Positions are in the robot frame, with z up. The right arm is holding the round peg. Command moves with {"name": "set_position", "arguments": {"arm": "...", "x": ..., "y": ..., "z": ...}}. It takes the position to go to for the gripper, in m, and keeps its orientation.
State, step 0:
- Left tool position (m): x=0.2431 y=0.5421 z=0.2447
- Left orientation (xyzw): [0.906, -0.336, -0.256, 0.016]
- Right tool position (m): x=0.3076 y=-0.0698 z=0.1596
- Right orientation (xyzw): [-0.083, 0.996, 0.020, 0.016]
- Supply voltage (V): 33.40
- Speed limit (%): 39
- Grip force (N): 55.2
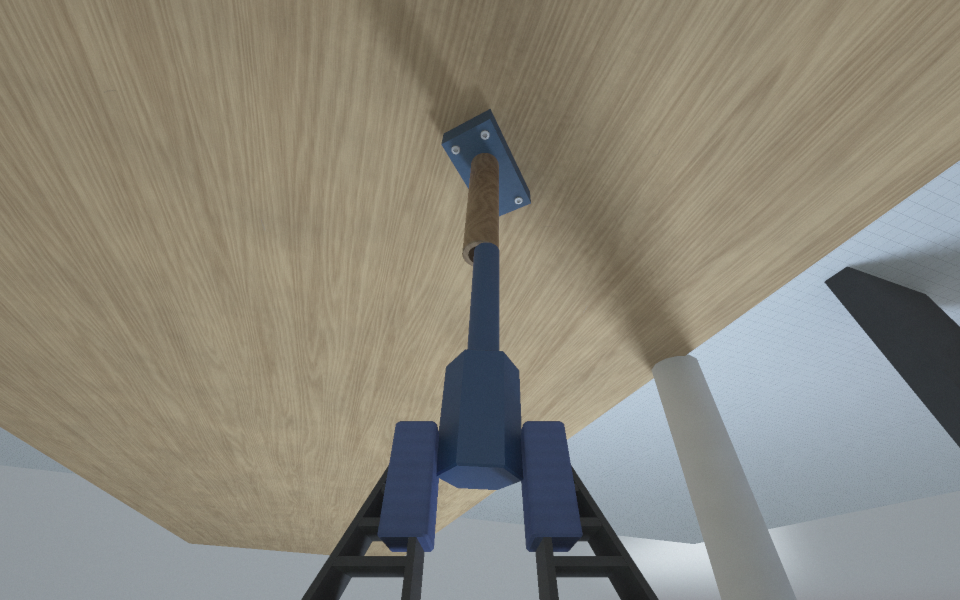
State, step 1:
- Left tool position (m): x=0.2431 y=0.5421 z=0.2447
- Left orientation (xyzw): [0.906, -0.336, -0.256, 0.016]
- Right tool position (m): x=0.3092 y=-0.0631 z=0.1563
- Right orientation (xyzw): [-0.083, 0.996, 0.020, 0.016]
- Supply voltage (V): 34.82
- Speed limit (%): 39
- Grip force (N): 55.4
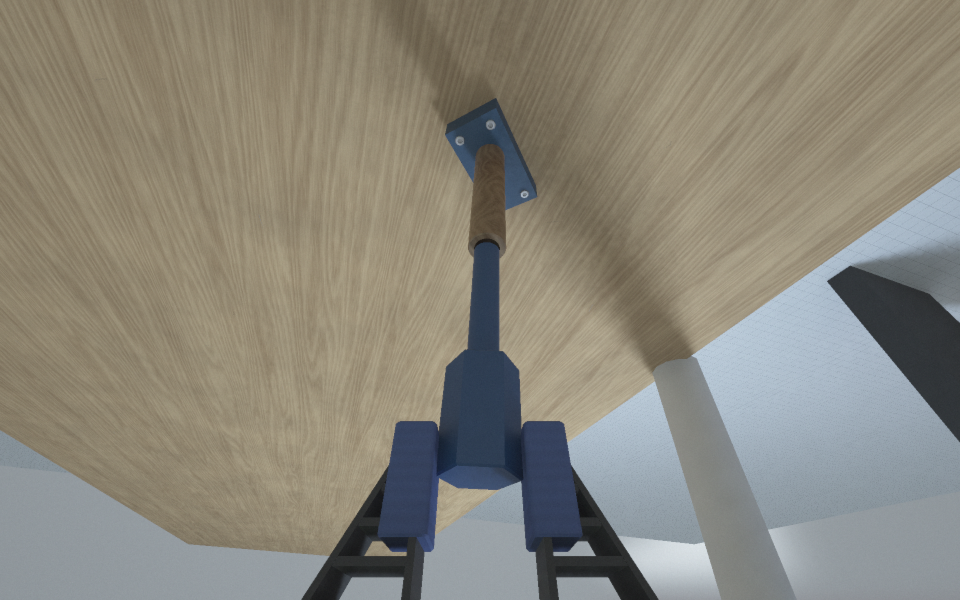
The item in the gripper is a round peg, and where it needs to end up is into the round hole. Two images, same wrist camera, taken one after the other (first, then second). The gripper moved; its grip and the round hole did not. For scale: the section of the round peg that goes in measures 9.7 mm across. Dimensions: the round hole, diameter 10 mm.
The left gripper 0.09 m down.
{"name": "set_position", "arguments": {"arm": "left", "x": 0.2431, "y": 0.5421, "z": 0.1547}}
